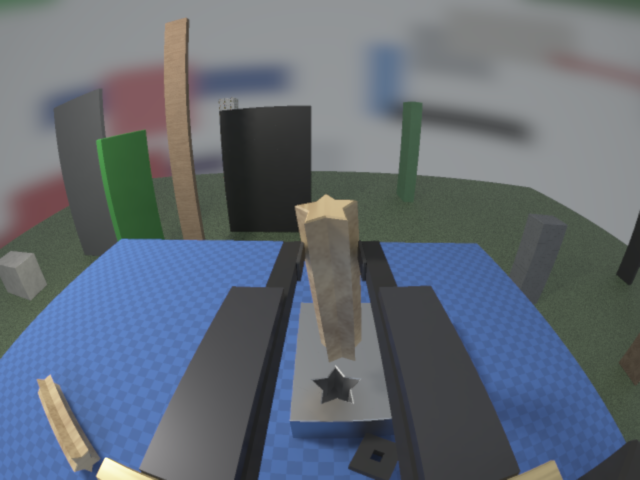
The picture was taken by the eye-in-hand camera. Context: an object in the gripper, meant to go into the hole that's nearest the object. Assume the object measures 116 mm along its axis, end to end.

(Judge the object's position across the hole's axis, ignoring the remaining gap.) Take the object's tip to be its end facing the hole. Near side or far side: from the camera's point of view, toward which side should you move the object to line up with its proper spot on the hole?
Near side
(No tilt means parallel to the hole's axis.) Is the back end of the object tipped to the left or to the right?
left
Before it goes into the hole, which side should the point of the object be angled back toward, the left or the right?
It should be angled back toward the left.
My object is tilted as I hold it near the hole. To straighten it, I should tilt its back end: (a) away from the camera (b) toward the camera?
a
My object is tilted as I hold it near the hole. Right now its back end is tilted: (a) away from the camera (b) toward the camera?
b
